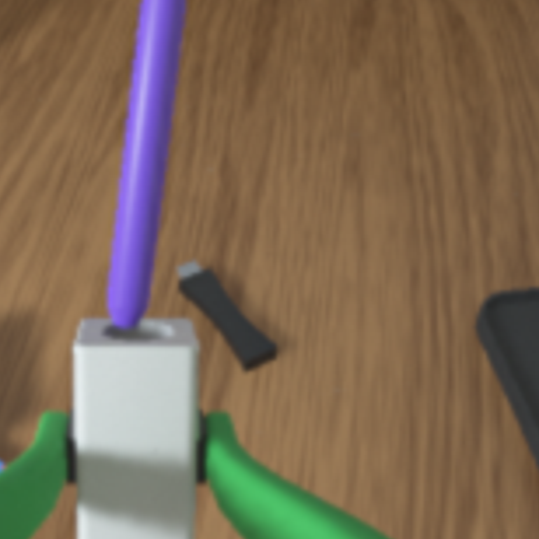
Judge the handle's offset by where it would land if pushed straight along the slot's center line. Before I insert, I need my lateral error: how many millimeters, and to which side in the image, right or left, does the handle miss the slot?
2.2 mm, left

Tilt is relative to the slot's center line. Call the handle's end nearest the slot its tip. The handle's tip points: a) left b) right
a

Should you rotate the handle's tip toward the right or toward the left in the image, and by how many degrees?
Toward the right, 7°

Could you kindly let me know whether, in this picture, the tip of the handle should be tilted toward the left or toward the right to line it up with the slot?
The tip should be tilted toward the right.
